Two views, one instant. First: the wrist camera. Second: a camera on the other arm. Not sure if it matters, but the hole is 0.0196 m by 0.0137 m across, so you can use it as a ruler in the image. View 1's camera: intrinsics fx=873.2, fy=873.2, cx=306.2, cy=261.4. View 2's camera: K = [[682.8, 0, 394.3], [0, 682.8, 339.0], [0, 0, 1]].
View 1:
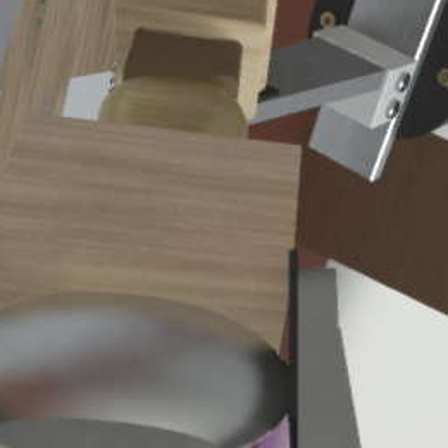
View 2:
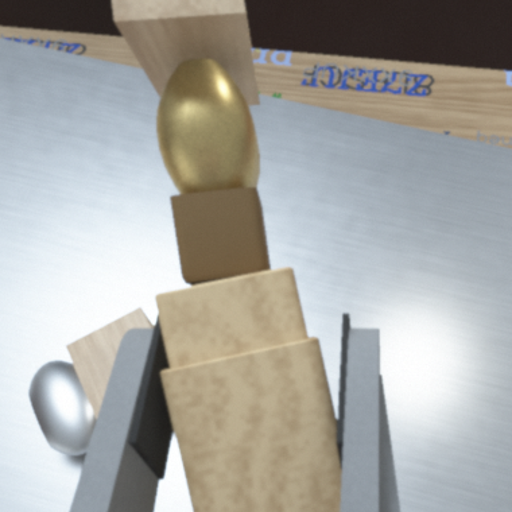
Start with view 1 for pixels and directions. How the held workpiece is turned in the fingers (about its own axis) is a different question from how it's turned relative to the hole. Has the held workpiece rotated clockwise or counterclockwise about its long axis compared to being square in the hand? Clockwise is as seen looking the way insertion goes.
Clockwise
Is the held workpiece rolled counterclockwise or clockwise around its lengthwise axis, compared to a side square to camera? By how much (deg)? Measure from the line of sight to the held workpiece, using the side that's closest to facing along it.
Counterclockwise, 7 degrees
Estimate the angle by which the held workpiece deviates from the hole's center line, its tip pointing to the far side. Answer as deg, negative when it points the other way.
5
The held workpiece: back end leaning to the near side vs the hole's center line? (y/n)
Yes
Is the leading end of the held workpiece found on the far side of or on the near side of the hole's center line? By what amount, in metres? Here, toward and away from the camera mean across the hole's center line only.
0.000 m
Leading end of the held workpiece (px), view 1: [187, 67]
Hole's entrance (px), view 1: [187, 66]
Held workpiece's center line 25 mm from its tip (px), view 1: [171, 141]
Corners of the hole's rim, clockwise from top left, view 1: [134, 25], [243, 40], [237, 103], [133, 90]
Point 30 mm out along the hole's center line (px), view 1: [165, 168]
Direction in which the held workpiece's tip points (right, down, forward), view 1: [0.00, -0.65, 0.76]
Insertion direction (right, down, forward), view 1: [0.02, -0.70, 0.71]
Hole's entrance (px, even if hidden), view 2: [231, 285]
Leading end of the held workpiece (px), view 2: [230, 281]
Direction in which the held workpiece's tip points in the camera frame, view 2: [0.13, 0.99, 0.04]
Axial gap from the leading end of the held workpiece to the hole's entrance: 0.001 m
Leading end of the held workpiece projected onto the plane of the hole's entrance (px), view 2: [231, 285]
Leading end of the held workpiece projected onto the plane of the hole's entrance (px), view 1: [187, 65]
